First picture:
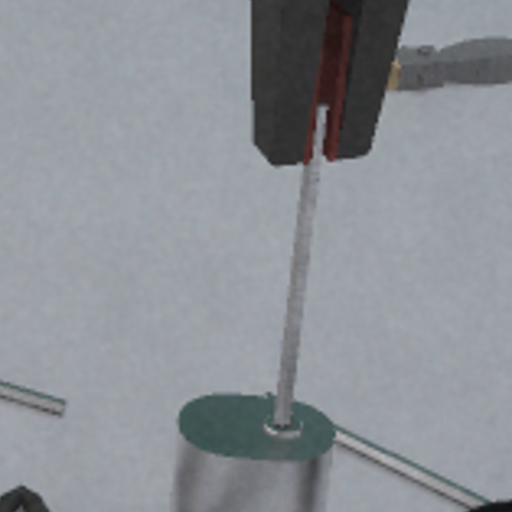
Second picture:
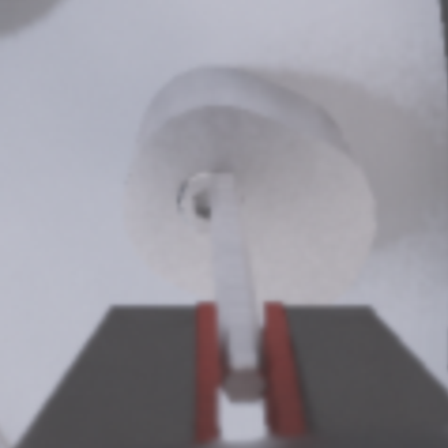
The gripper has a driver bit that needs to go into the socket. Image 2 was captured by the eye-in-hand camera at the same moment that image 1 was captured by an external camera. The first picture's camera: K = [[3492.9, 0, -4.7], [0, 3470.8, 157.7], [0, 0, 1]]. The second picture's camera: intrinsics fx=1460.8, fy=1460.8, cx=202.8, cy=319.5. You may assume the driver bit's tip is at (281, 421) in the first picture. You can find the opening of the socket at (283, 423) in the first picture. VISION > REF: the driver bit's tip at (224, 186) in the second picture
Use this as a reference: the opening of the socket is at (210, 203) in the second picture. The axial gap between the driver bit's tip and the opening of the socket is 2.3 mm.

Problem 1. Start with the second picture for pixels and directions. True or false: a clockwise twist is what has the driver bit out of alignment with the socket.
False
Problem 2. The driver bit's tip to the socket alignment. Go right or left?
left
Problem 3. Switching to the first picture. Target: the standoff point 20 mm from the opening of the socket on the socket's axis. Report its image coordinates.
(293, 336)
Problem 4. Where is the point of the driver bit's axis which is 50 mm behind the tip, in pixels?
(307, 199)
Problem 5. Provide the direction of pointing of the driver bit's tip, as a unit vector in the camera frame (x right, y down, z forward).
[-0.06, 0.88, 0.48]
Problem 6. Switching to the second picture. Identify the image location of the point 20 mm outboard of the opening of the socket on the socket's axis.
(211, 245)
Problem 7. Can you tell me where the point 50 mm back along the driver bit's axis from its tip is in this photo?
(236, 304)
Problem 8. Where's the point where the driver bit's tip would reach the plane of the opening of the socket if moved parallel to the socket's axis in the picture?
(223, 182)
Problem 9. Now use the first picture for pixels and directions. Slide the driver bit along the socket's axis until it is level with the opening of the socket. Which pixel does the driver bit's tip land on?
(280, 431)
